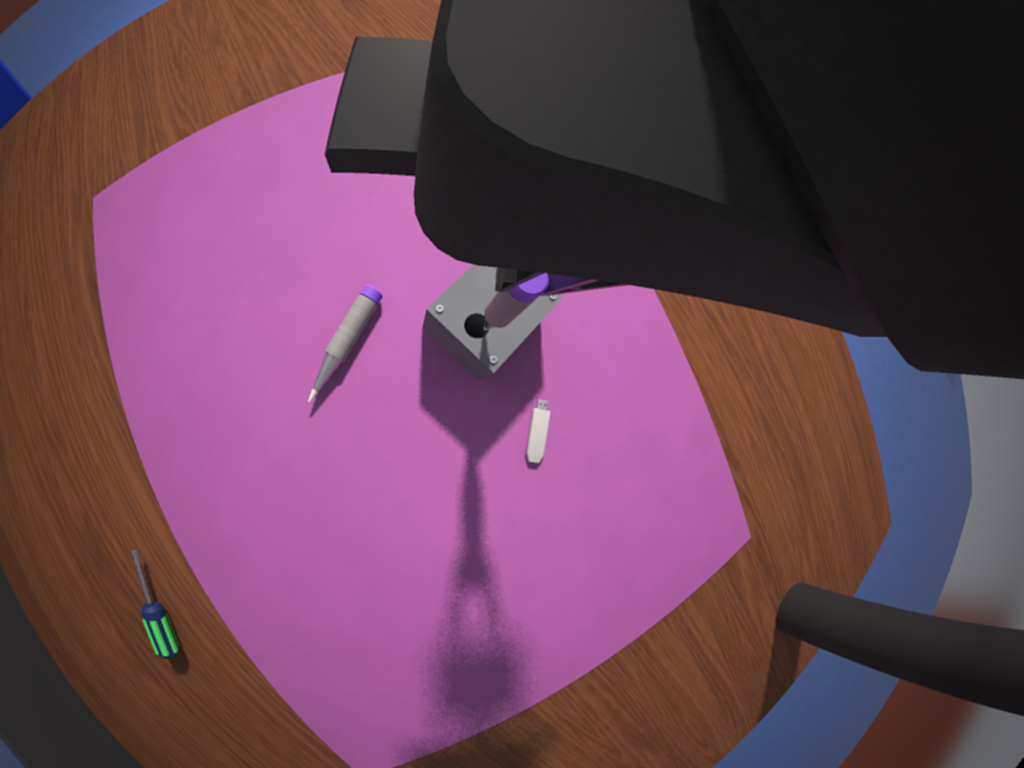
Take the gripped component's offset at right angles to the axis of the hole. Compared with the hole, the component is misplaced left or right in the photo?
Right

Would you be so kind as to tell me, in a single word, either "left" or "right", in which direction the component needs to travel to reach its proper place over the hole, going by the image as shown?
left

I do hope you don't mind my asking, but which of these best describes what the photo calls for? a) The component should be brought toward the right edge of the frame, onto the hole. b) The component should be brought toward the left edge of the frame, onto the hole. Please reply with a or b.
b

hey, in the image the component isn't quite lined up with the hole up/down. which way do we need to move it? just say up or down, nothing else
up

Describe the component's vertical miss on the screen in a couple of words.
Too far down
